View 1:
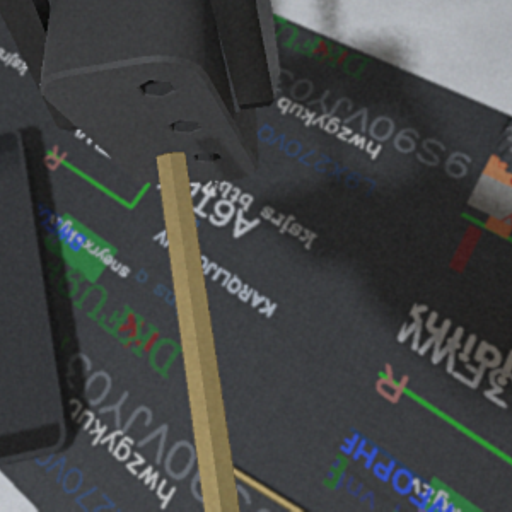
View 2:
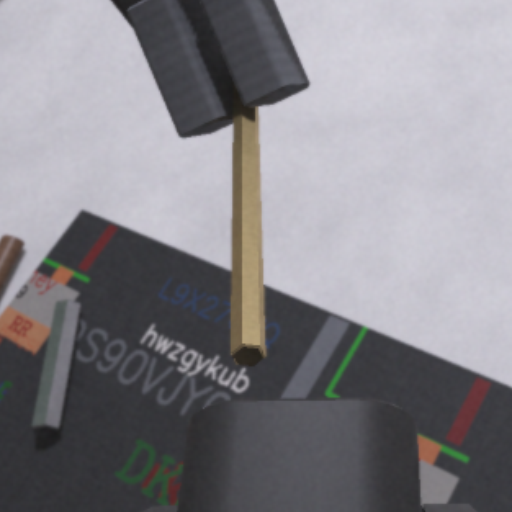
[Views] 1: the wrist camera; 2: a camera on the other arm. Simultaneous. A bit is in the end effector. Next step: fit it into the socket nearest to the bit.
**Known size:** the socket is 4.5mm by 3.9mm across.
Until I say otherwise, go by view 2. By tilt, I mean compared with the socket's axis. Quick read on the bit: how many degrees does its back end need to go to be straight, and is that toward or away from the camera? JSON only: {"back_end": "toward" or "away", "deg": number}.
{"back_end": "toward", "deg": 12}
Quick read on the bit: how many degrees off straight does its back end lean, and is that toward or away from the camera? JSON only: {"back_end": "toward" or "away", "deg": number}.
{"back_end": "away", "deg": 12}
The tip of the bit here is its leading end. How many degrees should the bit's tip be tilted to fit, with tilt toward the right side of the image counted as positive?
-4°
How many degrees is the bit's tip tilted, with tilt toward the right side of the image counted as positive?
4°
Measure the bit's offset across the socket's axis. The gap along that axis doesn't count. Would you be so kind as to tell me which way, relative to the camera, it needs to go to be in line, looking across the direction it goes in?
Toward the camera
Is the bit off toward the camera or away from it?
away
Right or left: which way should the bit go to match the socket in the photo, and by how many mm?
Right, 1.7 mm
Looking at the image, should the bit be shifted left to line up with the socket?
No
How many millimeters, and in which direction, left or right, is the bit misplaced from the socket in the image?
1.7 mm, left
